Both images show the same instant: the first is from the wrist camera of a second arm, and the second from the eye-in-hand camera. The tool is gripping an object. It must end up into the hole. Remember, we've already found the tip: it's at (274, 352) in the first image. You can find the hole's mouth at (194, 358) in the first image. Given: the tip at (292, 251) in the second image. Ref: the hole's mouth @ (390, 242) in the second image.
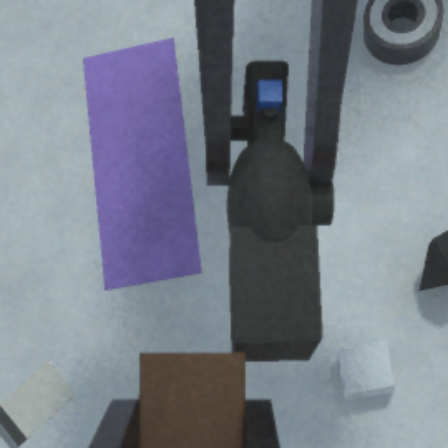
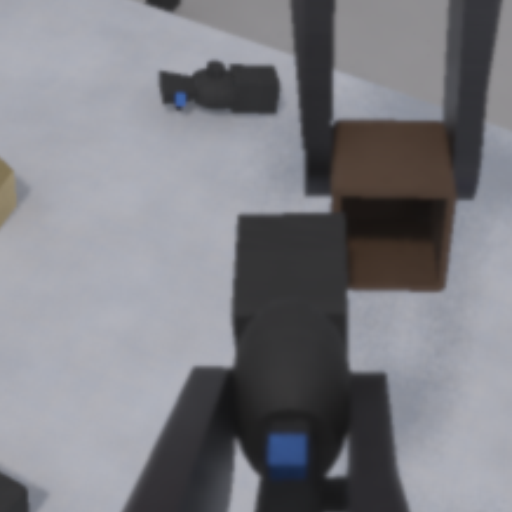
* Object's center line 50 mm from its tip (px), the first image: (266, 130)
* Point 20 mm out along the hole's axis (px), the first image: (194, 262)
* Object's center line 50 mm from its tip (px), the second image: (290, 492)
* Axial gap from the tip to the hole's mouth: 1.4 mm
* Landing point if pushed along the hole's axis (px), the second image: (293, 246)
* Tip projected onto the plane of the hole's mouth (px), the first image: (274, 359)
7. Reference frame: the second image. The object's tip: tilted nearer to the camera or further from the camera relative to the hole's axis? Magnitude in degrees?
Nearer, 7°
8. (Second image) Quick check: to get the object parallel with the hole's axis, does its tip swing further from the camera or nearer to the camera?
Further
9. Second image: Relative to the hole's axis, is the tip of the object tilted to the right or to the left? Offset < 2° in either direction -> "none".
none
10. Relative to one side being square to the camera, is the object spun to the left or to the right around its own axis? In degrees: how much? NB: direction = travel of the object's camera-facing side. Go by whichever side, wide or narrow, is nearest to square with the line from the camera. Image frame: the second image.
Left, 2°
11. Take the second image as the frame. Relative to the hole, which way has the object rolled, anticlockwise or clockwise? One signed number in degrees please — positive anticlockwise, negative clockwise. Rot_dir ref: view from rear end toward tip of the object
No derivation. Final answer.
+2
